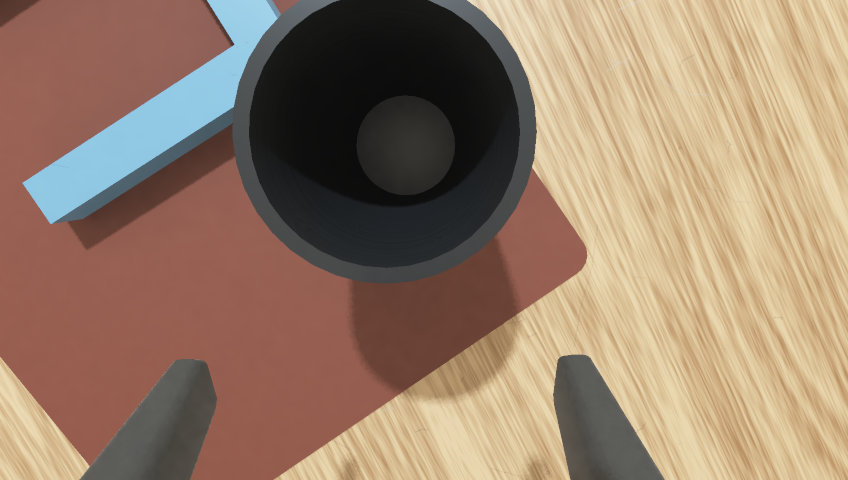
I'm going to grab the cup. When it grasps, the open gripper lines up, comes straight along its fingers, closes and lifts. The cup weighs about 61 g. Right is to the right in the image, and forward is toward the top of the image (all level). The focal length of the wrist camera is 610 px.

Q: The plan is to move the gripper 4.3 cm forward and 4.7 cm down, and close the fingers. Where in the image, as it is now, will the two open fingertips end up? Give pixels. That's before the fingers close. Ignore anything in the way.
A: (270, 159) and (523, 155)

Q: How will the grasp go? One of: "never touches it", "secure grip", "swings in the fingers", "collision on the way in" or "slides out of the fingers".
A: secure grip

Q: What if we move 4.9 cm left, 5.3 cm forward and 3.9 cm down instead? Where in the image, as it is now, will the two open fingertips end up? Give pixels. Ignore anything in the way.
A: (59, 117) and (327, 112)

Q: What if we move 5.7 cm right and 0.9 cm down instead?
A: (502, 367) and (826, 364)

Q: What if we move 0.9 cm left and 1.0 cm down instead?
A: (185, 363) and (500, 360)
